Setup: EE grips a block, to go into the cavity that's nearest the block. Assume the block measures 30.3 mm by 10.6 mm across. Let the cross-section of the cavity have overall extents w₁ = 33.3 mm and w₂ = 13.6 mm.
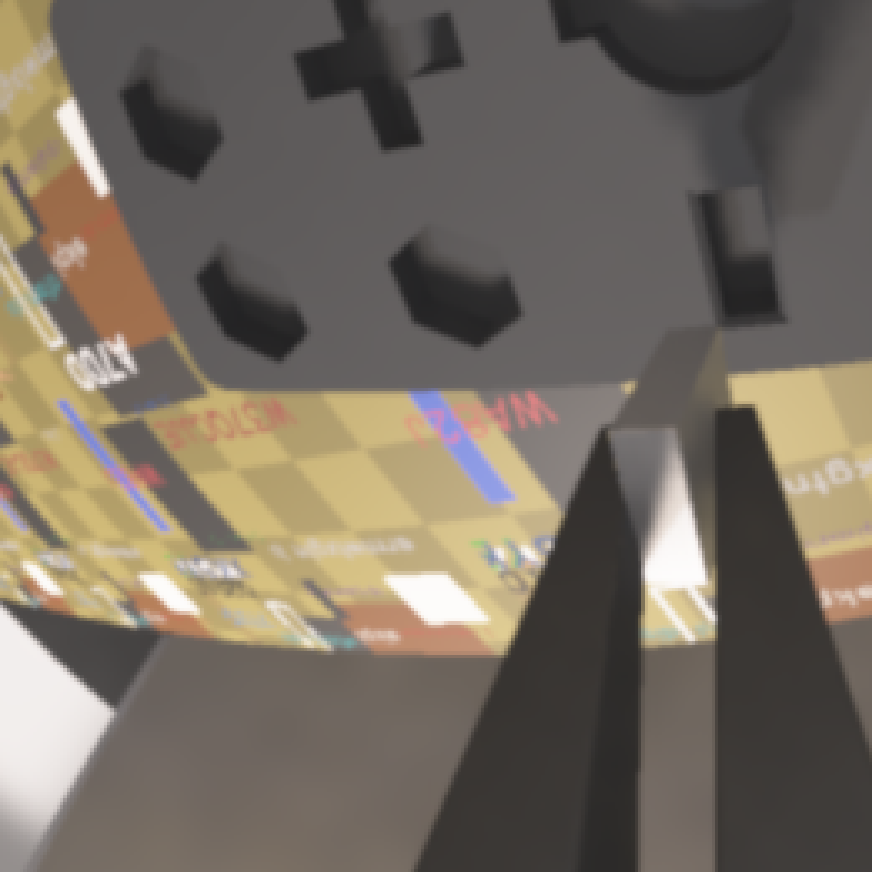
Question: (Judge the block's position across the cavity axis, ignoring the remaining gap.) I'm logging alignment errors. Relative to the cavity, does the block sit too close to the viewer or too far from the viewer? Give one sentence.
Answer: It sits too far from the viewer.

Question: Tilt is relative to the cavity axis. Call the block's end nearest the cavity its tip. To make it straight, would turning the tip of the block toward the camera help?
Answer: Yes

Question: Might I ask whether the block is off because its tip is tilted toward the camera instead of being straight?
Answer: No

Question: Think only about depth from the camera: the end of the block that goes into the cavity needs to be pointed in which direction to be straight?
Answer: Toward the camera

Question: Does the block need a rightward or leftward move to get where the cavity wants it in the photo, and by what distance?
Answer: Rightward, 3.1 mm

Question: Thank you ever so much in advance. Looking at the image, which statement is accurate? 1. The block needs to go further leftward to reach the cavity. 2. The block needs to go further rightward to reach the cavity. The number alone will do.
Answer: 2

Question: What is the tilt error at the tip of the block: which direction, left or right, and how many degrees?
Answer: Right, 5°
